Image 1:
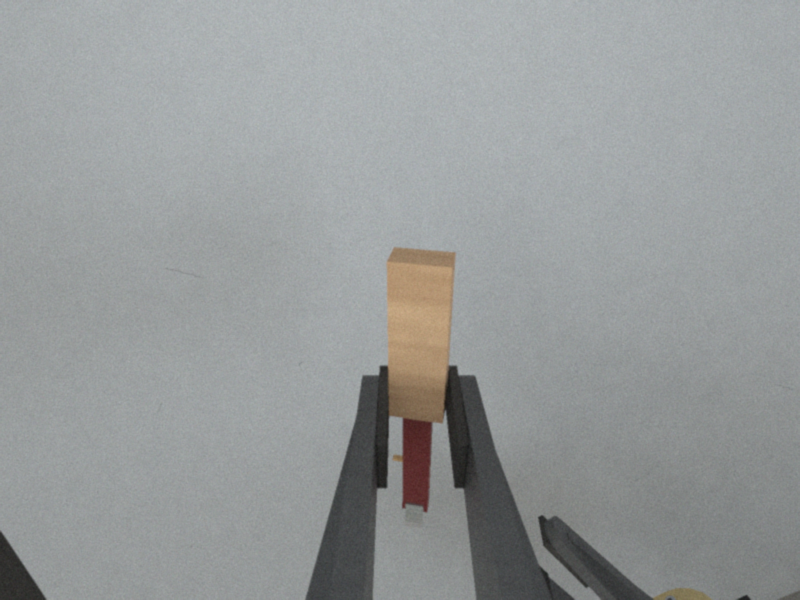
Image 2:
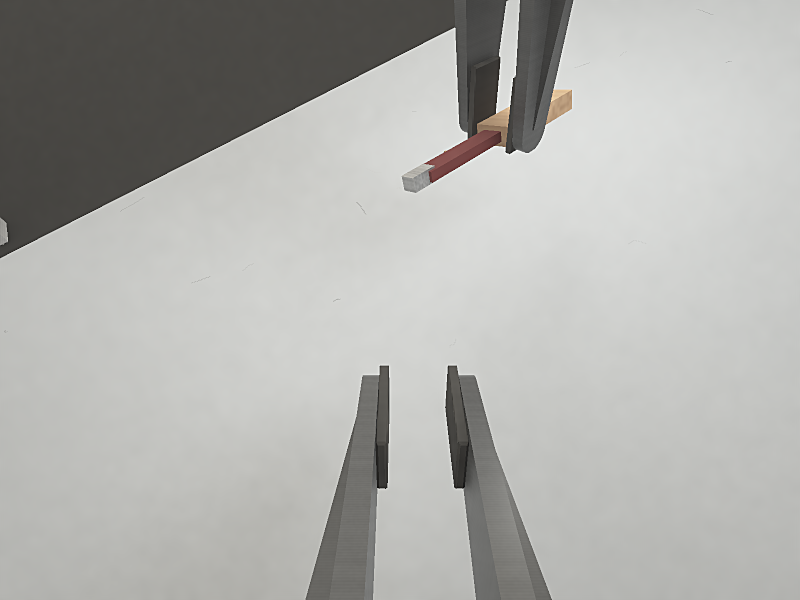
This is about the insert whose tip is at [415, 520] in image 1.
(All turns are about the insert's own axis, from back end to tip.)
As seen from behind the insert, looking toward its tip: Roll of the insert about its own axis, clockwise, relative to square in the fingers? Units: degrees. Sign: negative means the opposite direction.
11
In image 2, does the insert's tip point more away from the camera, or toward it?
Toward
